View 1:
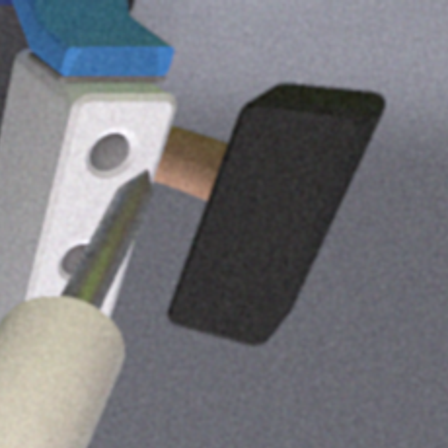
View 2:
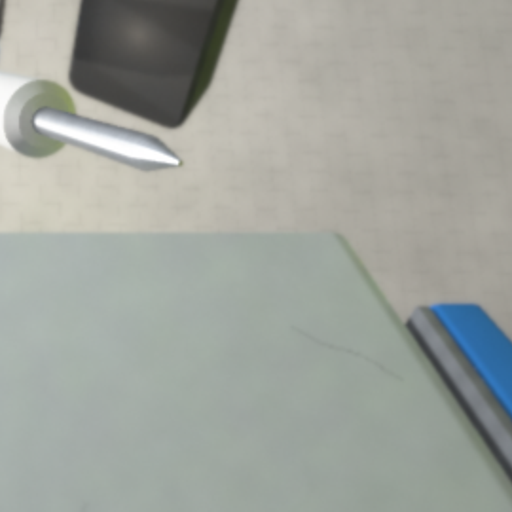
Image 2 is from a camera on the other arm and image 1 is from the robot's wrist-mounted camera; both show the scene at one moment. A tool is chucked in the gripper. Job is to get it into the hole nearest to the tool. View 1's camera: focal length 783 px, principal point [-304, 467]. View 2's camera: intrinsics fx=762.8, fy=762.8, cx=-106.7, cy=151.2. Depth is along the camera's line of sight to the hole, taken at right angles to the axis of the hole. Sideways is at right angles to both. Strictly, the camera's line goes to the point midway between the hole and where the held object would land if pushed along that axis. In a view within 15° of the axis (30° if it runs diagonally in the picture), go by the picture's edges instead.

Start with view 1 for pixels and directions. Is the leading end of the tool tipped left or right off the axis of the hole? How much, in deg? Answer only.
Right, 26°
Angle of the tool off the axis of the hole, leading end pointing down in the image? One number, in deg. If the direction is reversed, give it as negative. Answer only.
-14
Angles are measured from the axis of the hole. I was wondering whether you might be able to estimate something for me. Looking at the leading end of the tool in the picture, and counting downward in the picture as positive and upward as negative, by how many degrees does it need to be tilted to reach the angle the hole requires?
+14°
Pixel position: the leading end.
[146, 171]
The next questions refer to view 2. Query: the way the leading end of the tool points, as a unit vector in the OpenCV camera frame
[0.22, 0.17, -0.96]
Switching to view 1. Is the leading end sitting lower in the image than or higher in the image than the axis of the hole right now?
Higher
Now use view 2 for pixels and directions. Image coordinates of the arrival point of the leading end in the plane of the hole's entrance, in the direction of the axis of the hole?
[252, 311]
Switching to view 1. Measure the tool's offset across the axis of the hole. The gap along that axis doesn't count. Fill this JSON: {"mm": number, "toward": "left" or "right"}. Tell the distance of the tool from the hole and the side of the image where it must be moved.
{"mm": 3.2, "toward": "right"}
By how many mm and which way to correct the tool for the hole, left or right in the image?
3.2 mm right
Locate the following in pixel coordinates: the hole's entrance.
[111, 153]
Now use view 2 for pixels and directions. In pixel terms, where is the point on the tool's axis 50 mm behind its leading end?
[16, 111]
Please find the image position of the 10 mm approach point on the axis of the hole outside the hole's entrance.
[188, 214]
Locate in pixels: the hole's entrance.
[222, 289]
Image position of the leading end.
[180, 163]
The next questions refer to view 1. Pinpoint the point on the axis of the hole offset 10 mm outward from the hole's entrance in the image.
[132, 172]
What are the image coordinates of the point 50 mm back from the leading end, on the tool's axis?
[27, 406]
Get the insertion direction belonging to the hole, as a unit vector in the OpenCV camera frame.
[0.11, -0.59, 0.80]
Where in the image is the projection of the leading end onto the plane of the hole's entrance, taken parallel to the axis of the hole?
[97, 130]
